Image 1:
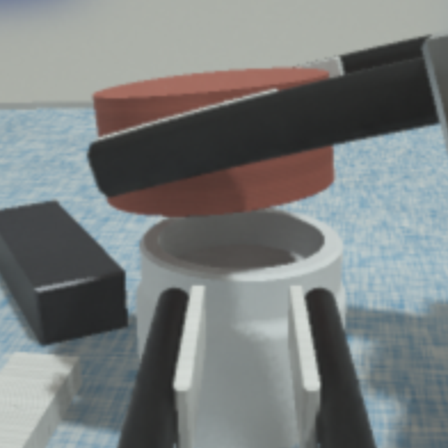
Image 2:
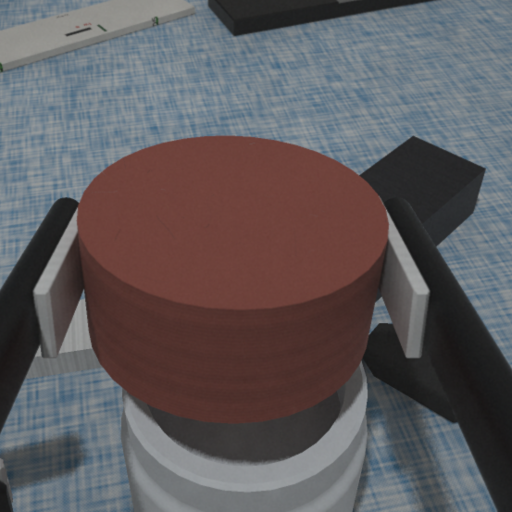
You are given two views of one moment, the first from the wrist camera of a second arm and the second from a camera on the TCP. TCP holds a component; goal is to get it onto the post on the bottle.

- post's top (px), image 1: (241, 236)
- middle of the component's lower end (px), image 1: (220, 185)
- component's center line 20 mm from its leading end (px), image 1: (211, 95)
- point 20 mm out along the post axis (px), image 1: (242, 150)
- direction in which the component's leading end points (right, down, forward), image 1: [0.08, 0.92, 0.39]
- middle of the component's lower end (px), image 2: (228, 315)
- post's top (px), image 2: (244, 375)
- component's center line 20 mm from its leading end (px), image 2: (232, 223)
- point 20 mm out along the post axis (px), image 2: (246, 302)
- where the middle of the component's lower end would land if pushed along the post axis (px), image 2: (228, 358)
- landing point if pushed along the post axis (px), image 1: (220, 238)
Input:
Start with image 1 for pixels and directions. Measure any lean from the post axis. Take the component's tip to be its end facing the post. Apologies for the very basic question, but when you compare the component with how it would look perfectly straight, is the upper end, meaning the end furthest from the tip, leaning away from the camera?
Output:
Yes
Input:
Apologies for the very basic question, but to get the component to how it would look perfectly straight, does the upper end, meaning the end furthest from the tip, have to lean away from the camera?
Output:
No
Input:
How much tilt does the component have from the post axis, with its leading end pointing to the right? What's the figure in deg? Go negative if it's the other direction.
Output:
5
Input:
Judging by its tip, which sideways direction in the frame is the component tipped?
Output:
Right
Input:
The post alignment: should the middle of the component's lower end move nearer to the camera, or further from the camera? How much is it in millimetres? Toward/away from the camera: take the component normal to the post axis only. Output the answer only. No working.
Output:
further, 1.5 mm
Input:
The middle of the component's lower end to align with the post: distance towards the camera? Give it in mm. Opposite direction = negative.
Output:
-1.5
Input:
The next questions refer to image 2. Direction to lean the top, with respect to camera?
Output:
Toward the camera.
